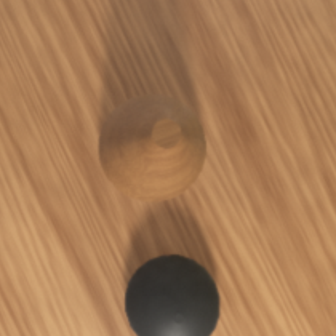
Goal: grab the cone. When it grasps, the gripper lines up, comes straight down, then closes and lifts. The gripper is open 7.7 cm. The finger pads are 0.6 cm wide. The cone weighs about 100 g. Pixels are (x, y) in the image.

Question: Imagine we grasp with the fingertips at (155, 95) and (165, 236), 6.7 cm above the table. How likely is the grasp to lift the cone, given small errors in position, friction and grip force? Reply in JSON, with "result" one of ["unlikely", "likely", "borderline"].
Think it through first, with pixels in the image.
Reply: Way in: clear.
The fingers overlap it by 2.0 cm from their tips.
Width at the pads: 2.8 cm
Once gripped, the pads press on it about 20° from head-on.
Weight: about 100 g
Center of mass: (155, 144), 0.2 cm horizontally from the middle of where it's gripped
The pads can hold that.
Answer: {"result": "likely"}
